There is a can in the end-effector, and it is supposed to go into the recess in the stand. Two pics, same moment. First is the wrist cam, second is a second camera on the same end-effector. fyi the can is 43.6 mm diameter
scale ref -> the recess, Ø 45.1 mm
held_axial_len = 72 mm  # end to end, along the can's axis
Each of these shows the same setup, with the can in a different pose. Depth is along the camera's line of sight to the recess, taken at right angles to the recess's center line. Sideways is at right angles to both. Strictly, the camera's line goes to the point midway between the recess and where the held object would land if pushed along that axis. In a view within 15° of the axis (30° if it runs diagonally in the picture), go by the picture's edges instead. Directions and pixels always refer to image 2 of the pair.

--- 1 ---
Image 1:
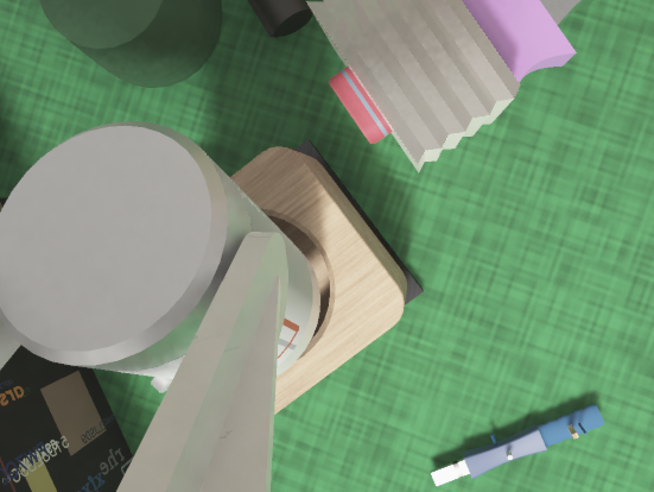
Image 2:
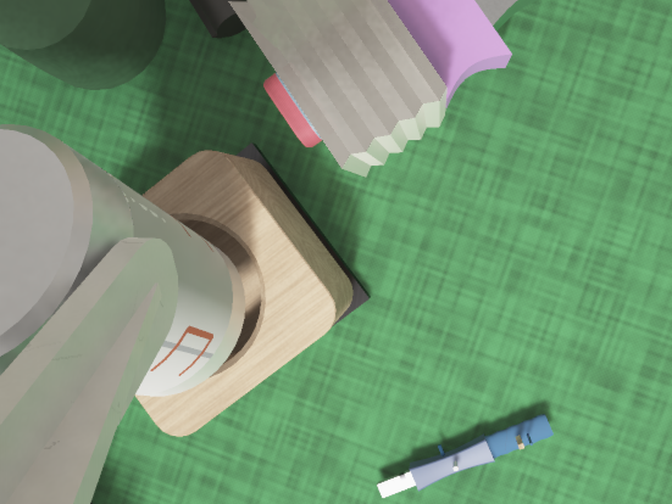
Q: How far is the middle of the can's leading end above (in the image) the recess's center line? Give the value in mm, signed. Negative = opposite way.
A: -3.4
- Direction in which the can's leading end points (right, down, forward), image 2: [0.14, 0.34, 0.93]

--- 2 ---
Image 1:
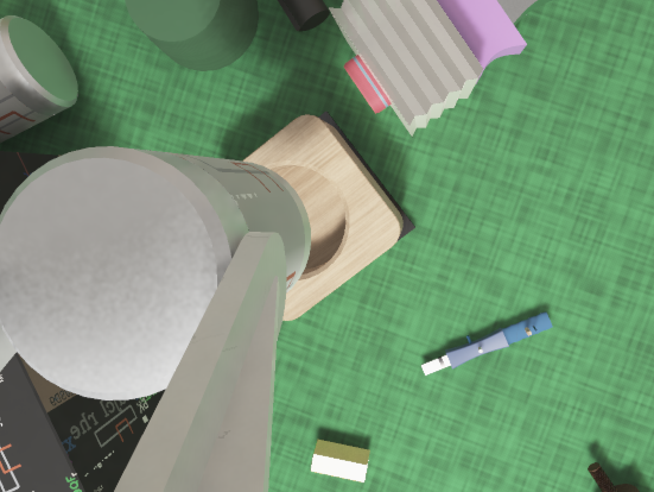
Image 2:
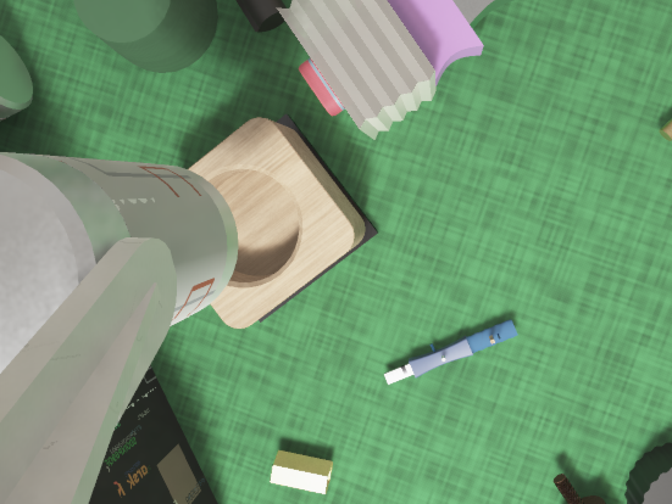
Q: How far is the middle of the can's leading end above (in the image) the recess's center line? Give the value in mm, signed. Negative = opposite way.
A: 0.0
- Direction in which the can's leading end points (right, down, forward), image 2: [0.08, -0.04, 1.00]

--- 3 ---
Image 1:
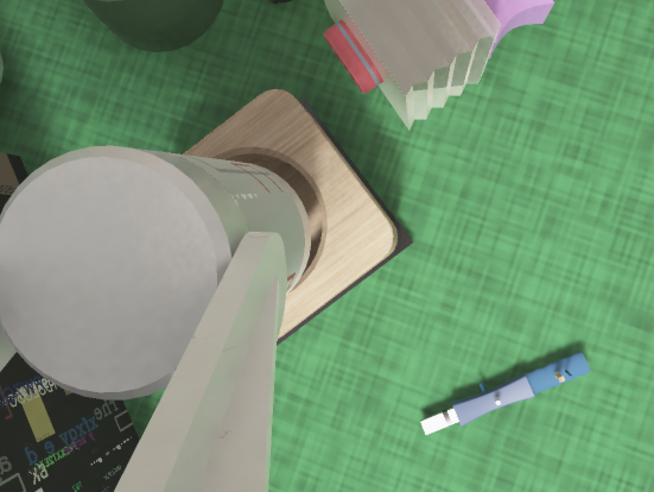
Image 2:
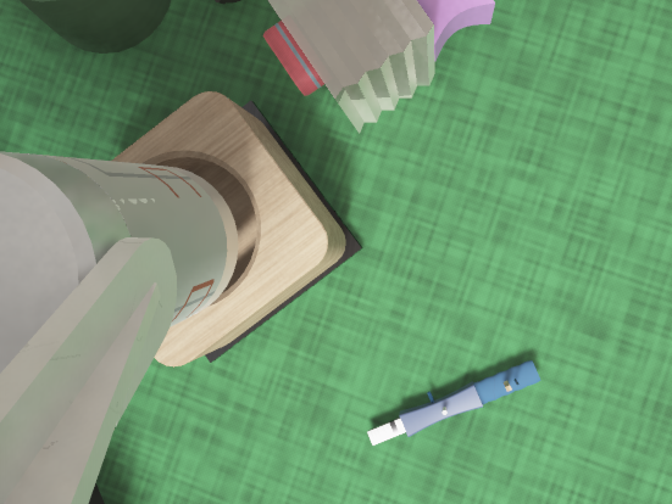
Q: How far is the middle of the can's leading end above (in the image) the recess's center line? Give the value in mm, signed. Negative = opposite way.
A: -3.9
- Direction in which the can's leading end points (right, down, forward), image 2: [0.08, -0.04, 1.00]

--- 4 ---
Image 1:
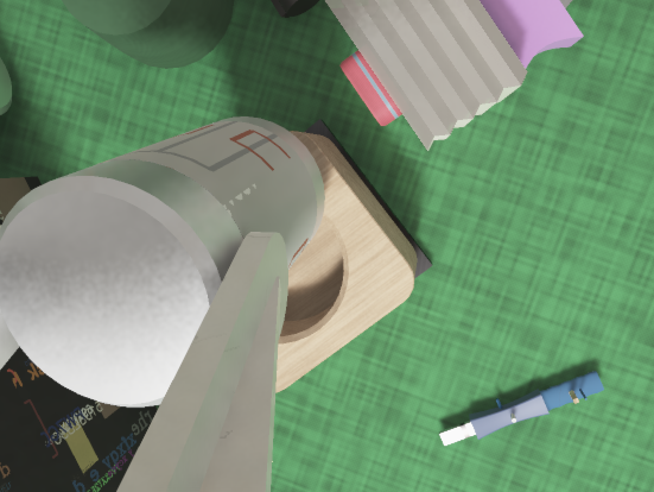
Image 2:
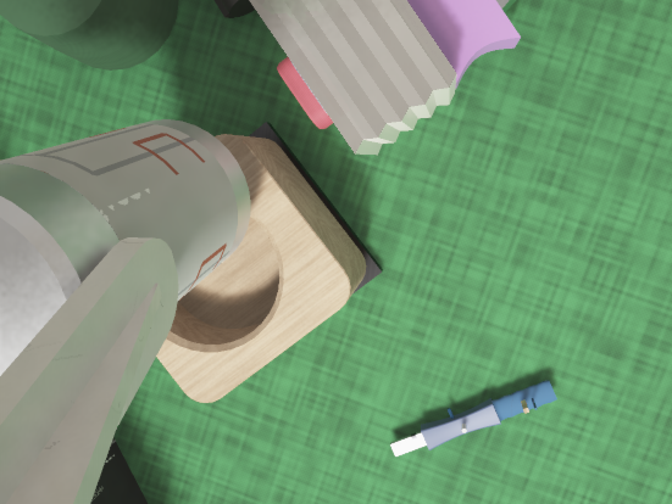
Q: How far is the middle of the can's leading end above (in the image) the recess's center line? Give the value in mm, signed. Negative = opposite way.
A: +24.1
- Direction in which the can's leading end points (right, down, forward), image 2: [0.16, -0.29, 0.94]

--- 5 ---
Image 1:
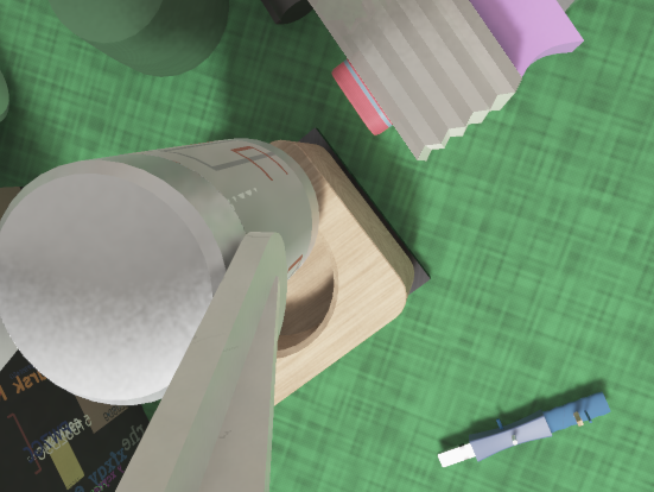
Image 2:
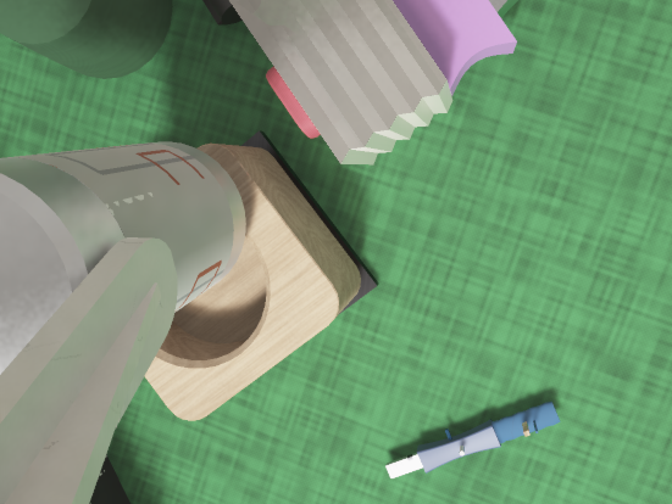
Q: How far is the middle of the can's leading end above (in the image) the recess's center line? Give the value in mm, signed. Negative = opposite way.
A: +20.6
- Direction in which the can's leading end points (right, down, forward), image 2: [0.13, -0.17, 0.98]
